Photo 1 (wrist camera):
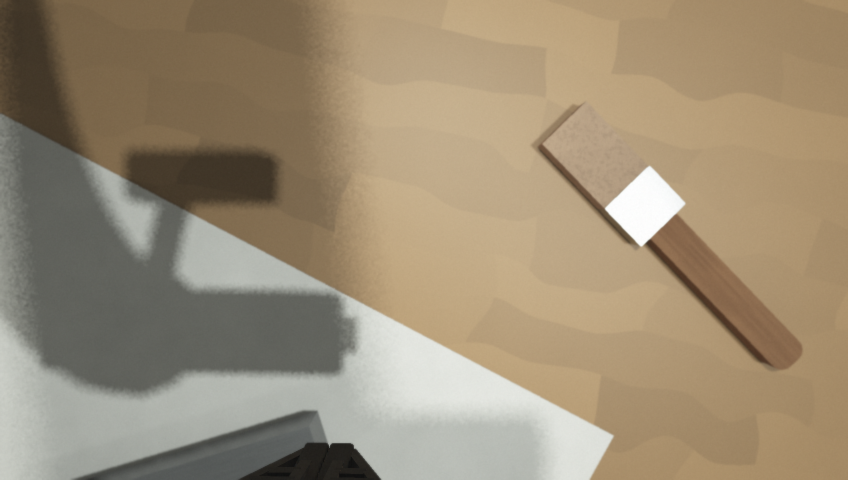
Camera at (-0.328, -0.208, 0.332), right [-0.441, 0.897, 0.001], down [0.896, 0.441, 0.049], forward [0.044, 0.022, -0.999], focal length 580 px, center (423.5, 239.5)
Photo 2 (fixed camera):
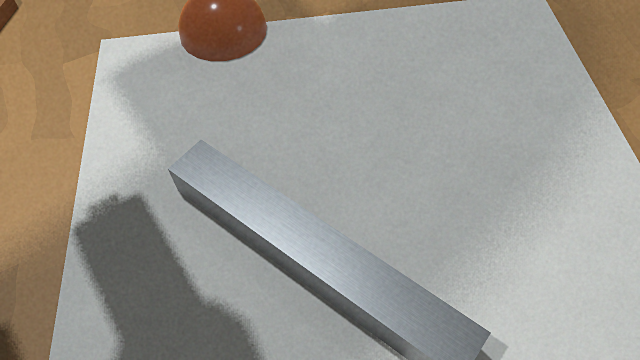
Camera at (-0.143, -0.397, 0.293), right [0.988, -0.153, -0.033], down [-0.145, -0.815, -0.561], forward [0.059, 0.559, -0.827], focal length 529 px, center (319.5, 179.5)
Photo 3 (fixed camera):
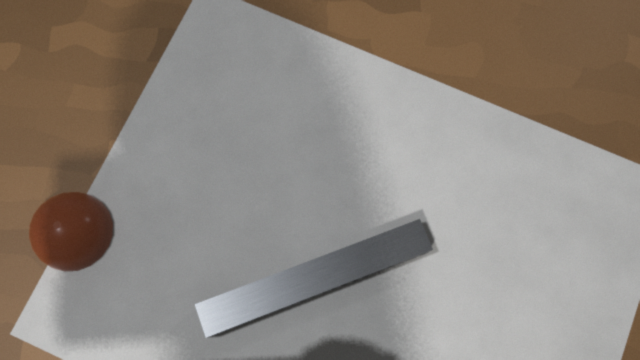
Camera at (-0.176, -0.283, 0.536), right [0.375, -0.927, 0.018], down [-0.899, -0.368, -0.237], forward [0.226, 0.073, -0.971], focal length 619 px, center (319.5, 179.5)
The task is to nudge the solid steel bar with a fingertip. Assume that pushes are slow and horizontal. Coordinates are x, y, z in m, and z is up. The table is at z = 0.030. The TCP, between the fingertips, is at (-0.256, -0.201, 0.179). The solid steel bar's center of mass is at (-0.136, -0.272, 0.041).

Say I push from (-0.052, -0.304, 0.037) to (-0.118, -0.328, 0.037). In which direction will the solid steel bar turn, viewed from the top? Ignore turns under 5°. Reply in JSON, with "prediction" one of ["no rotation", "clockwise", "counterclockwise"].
{"prediction": "clockwise"}
